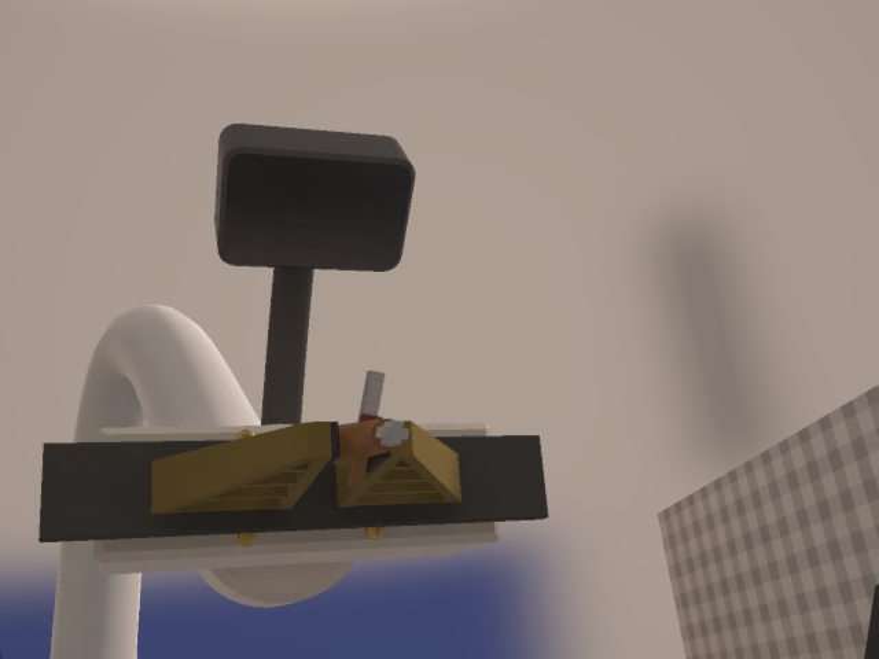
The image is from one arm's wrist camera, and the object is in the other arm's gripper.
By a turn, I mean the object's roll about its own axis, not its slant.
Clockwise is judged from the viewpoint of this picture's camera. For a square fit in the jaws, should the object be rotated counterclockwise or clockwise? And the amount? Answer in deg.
12° counterclockwise
